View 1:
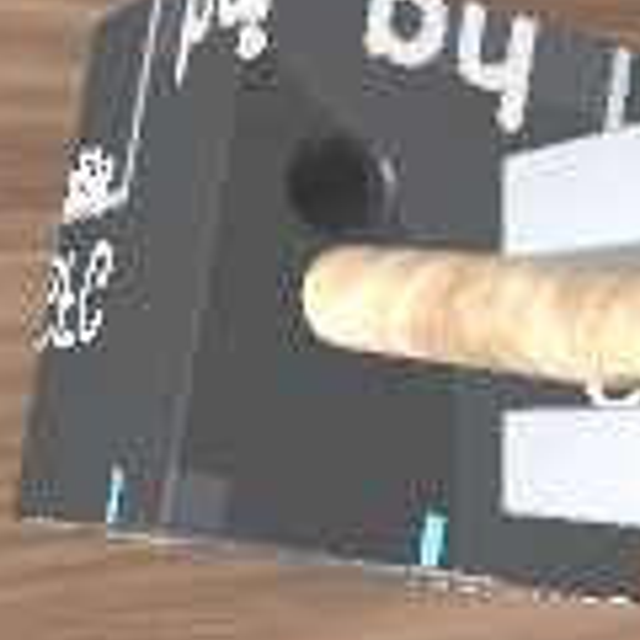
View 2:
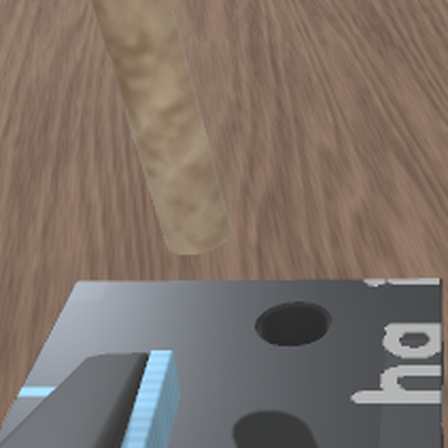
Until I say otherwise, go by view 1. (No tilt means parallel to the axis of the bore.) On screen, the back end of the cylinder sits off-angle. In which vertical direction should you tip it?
Up

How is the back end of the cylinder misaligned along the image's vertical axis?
Tilted down

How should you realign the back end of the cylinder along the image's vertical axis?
Tilt it up

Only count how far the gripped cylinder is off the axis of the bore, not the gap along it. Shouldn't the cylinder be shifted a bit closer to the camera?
No

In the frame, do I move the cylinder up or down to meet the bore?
up

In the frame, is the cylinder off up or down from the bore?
down
